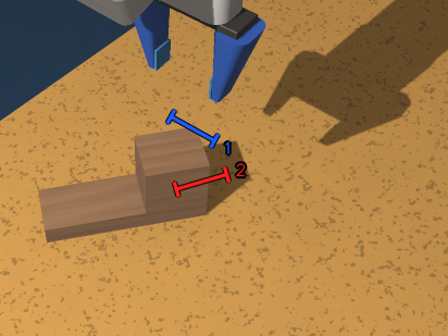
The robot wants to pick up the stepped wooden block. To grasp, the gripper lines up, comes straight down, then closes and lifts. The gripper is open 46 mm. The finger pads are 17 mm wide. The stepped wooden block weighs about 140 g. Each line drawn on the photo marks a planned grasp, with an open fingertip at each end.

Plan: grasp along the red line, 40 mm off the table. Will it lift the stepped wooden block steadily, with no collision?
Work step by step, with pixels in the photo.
Open fingertips: [176, 189] and [226, 174]
Way in: a finger hits the stepped wooden block at [178, 171].
Answer: No.
